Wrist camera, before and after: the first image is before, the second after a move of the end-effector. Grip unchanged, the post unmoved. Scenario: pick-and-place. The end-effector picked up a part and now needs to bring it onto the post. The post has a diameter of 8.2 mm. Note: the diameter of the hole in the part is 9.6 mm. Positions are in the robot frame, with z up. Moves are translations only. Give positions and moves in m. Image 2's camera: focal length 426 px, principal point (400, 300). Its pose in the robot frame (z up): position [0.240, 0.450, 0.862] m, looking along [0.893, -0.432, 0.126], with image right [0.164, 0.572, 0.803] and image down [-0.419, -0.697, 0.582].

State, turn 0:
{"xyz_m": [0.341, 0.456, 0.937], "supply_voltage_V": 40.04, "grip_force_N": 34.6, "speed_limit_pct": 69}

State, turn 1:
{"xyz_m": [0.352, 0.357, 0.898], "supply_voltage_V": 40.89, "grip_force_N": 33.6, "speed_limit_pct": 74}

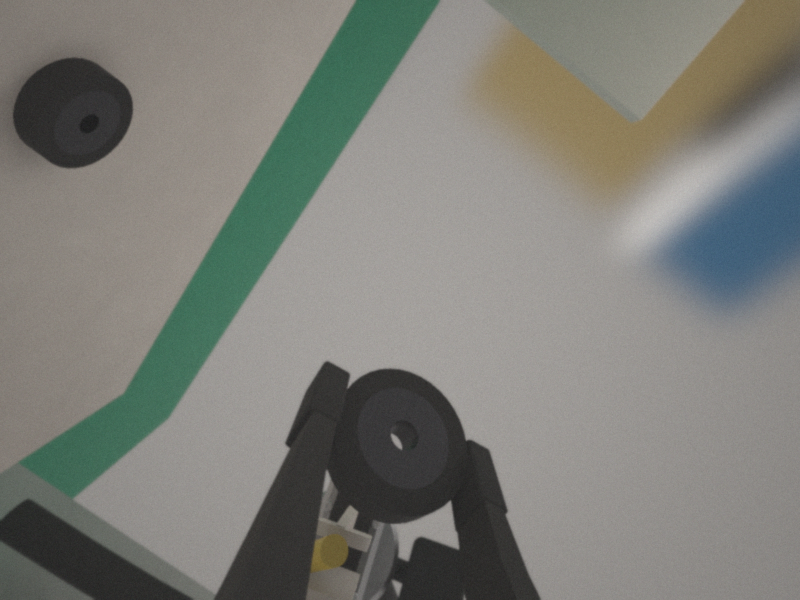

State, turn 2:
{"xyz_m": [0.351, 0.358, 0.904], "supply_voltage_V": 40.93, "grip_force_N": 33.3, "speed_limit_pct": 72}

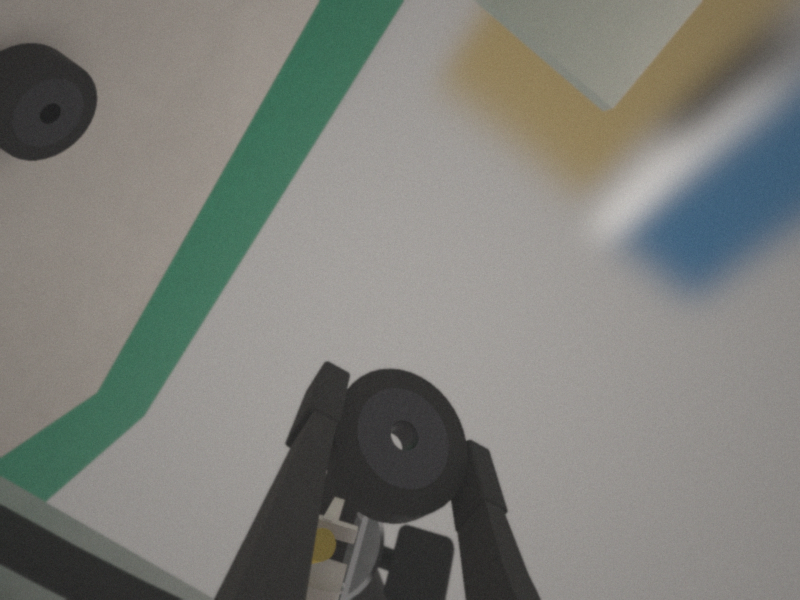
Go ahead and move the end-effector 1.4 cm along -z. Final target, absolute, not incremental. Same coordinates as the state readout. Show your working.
Now at [0.351, 0.358, 0.904]
Move by [0.000, 0.000, -0.014]
x: 0.351 + 0.000 = 0.351
y: 0.358 + 0.000 = 0.358
z: 0.904 - 0.014 = 0.890
Final answer: [0.351, 0.358, 0.890]

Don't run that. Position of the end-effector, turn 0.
[0.341, 0.456, 0.937]

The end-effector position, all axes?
[0.351, 0.358, 0.904]
